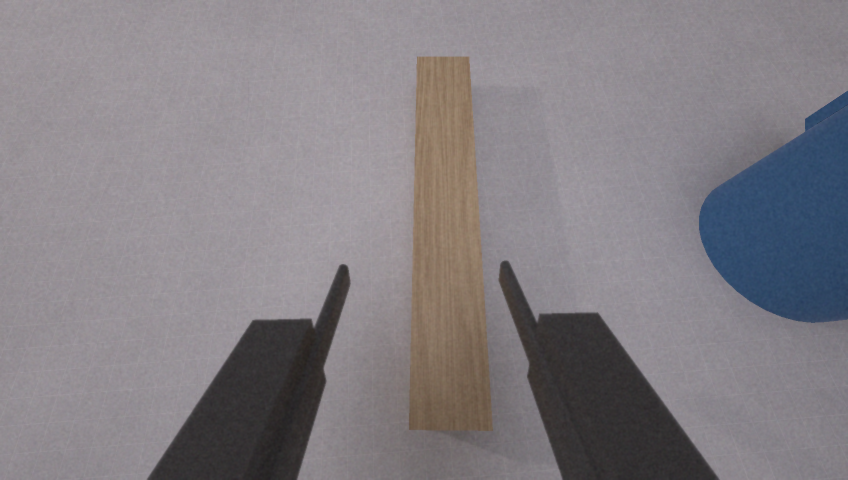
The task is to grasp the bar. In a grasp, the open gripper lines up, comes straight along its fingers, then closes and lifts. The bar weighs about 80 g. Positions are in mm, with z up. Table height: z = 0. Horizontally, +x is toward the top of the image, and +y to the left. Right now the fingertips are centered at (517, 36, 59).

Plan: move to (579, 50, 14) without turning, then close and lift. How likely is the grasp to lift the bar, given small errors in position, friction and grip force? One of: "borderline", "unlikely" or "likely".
unlikely

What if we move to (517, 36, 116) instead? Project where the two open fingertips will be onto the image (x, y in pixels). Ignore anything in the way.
(272, 178) and (571, 172)

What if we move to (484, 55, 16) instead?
(321, 378) and (439, 375)

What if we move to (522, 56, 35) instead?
(315, 279) and (437, 276)

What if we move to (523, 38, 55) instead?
(347, 260) and (488, 257)

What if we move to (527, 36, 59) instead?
(352, 246) and (496, 243)

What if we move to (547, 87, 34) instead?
(252, 223) and (364, 221)

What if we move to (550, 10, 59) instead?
(430, 188) and (563, 185)

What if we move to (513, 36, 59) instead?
(348, 287) and (500, 284)
